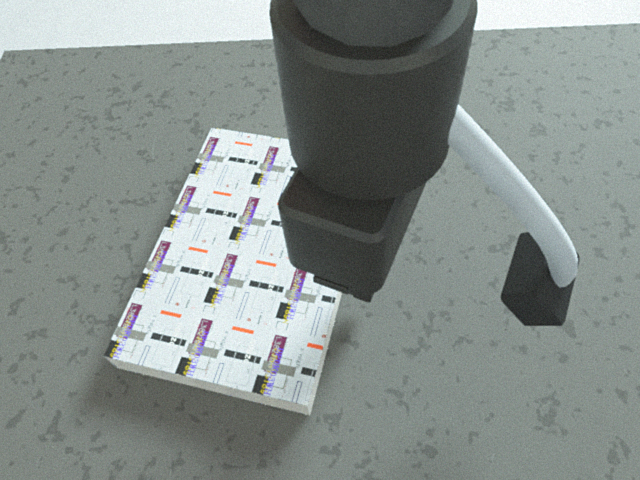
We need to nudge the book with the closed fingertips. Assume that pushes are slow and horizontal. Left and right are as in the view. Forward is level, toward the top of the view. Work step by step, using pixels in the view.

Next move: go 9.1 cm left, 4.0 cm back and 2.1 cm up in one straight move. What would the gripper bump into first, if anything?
Path of the gripper's tip: [364, 292] to [223, 338]
Height above the table: 1.5 cm to 3.6 cm
After 1.3 cm, a finger hits the book at [335, 298].
Answer: The book
